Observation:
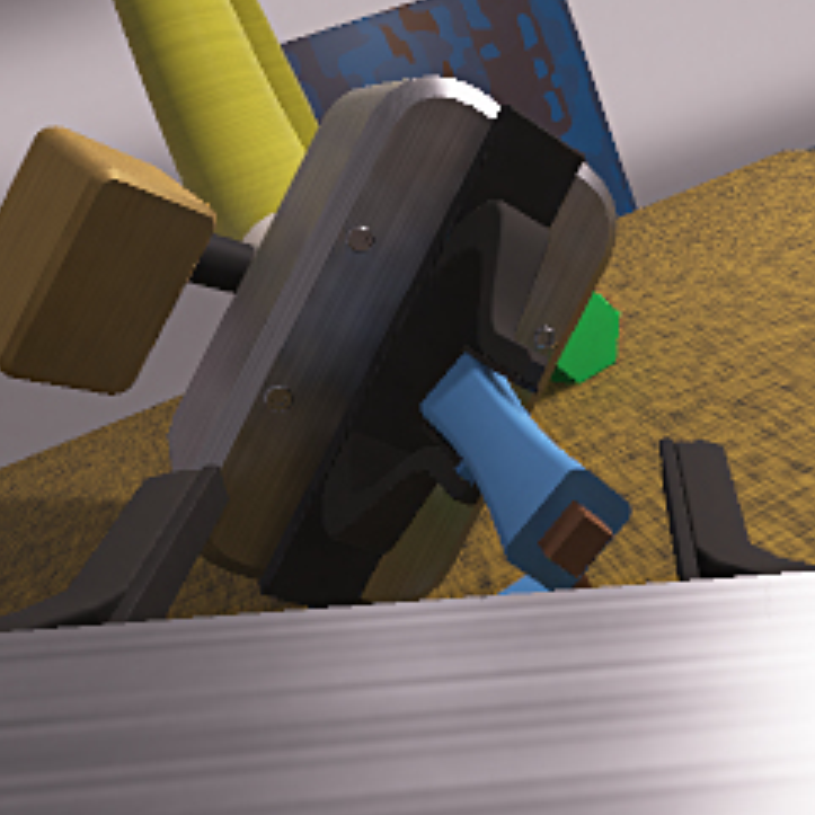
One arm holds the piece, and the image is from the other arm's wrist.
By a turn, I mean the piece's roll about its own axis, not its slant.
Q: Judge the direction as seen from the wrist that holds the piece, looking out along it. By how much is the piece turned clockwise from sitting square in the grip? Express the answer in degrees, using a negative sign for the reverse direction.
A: -12

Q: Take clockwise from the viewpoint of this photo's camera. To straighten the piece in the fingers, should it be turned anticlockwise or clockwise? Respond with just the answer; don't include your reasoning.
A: anticlockwise

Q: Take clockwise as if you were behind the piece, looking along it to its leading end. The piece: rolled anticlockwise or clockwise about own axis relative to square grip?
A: anticlockwise

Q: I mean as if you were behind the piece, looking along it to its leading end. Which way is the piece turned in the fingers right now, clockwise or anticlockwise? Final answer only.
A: anticlockwise

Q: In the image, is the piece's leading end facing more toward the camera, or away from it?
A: toward
